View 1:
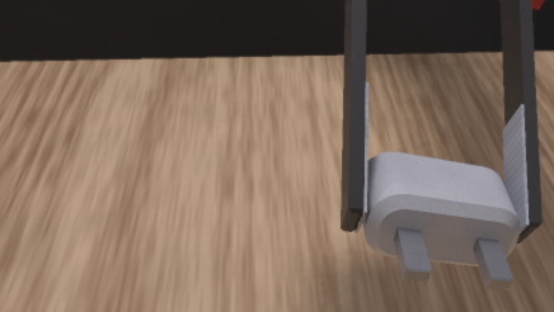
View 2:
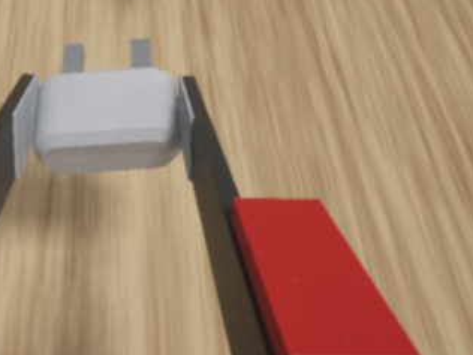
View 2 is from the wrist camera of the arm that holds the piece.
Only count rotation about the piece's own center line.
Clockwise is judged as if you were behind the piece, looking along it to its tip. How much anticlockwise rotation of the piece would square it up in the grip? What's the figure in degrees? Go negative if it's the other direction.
-5
